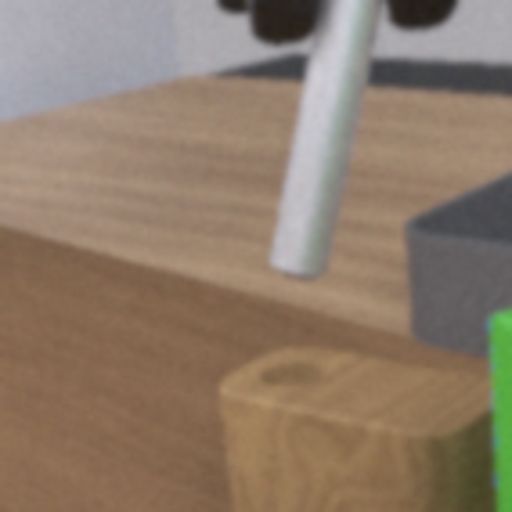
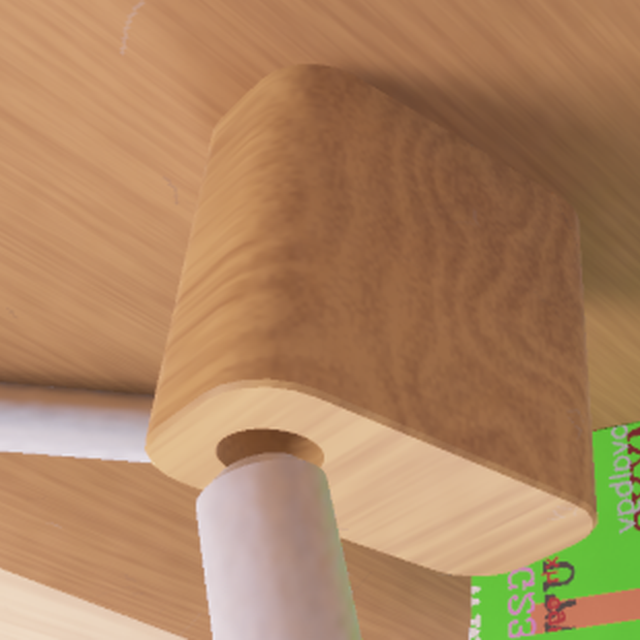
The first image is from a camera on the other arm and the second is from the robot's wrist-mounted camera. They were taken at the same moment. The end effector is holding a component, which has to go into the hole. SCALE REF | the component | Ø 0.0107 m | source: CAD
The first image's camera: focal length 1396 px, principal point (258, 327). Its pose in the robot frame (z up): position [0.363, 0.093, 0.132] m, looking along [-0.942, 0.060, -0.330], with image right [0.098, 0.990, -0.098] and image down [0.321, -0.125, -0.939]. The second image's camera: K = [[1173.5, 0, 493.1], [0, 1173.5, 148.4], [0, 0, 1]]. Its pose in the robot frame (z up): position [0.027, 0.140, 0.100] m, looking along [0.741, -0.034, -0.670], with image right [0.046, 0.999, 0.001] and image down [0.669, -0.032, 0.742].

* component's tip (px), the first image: (296, 274)
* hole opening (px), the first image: (292, 374)
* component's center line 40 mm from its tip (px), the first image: (340, 60)
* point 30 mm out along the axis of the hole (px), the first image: (276, 209)
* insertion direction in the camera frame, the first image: [0.10, 0.94, 0.33]
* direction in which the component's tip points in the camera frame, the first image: [-0.18, 0.94, 0.30]
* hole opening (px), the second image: (270, 455)
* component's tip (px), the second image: (259, 477)
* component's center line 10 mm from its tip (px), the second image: (279, 592)
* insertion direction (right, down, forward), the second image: [0.00, -0.74, 0.67]
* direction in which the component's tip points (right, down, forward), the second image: [-0.28, -0.70, 0.65]
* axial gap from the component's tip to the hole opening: 12 mm
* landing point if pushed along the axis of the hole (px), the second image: (277, 352)
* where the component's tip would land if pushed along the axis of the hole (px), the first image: (302, 335)

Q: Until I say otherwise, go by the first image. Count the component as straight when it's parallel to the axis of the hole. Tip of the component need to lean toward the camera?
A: No

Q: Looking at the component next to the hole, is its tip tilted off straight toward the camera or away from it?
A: Its tip is tilted off toward the camera.

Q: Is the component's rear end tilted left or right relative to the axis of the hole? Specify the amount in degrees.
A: right, 16°

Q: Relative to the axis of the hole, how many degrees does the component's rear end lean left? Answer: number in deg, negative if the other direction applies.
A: -16

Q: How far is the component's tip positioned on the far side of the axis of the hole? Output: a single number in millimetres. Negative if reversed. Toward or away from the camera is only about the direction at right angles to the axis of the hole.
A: 20

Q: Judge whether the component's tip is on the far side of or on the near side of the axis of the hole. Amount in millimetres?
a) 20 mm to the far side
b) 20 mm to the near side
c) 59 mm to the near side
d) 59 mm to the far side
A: a

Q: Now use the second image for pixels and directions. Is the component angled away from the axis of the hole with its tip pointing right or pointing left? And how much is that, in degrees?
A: left, 16°

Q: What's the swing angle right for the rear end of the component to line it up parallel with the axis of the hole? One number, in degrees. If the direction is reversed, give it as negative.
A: -16
